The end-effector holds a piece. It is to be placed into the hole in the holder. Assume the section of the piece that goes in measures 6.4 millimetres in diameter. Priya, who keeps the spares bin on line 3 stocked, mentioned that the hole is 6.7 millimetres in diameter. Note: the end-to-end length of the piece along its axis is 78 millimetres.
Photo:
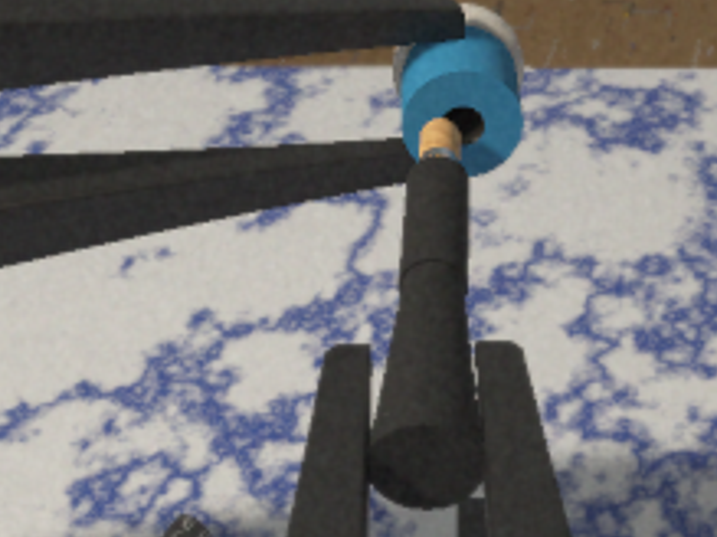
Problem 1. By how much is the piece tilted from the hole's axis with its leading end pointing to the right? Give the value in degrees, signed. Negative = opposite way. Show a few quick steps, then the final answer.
Leading end at (440, 131)
50 mm back along its center line: (431, 319)
If it were straight, that would be at (449, 318)
The difference has a component of 17.9 px to the left
At about 7.43 px/mm, that's 17.9 / 7.43 = 2.4 mm
Its tail end leans asin(2.4 / 50) = 3° that way, so its leading end points to the right
So: 3
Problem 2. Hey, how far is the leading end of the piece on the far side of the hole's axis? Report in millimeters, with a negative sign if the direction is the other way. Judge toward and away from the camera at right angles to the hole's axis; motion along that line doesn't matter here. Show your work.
Leading end at (440, 131), hole at (462, 126)
Gap along the axis ≈ 2.4 mm
Pushed straight in, it lands at (439, 124)
Its miss has a component of 3.7 px nearer to the camera
Scale that way ≈ 5.29 px/mm
Offset = 3.7 / 5.29 = 0.7 mm
So: -0.7
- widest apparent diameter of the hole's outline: 40 px
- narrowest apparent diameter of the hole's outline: 35 px
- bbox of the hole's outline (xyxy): [442, 108, 482, 143]
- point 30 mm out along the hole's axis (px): (470, 227)
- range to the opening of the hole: 21.8 cm
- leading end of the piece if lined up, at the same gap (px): (463, 133)
